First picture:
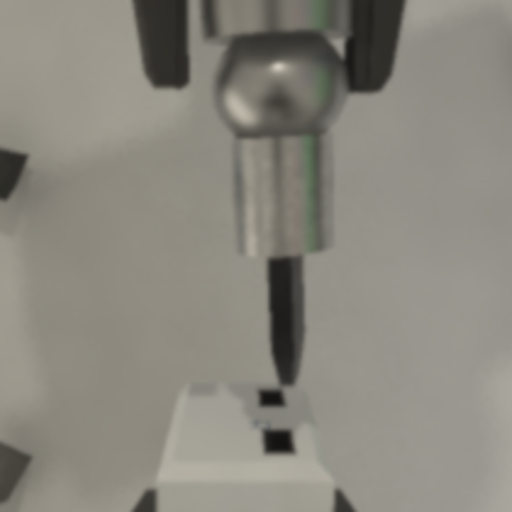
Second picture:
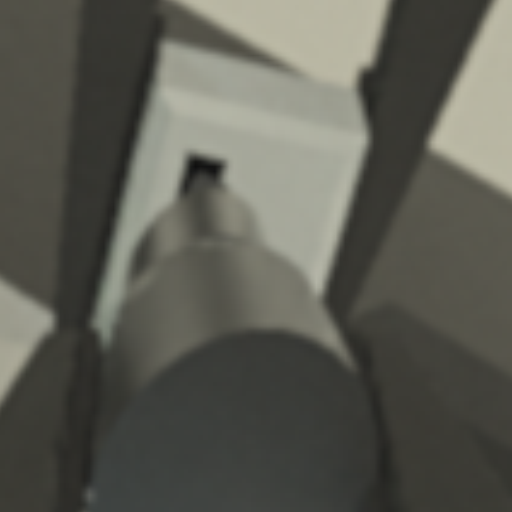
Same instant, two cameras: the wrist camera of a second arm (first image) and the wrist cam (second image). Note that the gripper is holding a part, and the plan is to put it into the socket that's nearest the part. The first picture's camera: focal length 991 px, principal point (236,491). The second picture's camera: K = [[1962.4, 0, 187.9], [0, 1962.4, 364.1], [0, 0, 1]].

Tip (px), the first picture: (290,380)
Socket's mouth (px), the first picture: (278,441)
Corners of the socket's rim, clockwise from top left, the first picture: (262,429), (290,429), (295,454), (265,454)
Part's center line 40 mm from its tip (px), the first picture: (277,27)
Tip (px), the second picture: (185,216)
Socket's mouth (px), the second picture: (191,214)
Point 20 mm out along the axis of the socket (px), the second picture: (190,289)
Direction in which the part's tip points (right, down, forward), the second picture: [-0.05, -0.38, 0.93]
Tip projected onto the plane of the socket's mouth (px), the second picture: (186,187)
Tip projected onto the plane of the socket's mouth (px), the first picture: (288,446)

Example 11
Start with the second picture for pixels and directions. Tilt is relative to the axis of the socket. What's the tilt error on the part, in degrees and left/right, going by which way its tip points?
4° left

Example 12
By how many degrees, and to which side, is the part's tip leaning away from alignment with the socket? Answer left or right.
4 degrees, left

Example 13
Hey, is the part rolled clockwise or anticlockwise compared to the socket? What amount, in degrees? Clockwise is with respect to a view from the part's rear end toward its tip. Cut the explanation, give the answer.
Clockwise, 10°

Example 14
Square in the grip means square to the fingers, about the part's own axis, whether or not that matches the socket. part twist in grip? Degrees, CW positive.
+24°

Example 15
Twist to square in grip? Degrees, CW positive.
-24°

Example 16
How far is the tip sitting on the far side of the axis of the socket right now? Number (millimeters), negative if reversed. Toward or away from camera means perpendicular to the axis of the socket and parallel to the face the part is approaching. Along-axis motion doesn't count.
-2.8

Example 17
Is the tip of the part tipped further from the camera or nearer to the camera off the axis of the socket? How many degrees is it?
Further, 2°
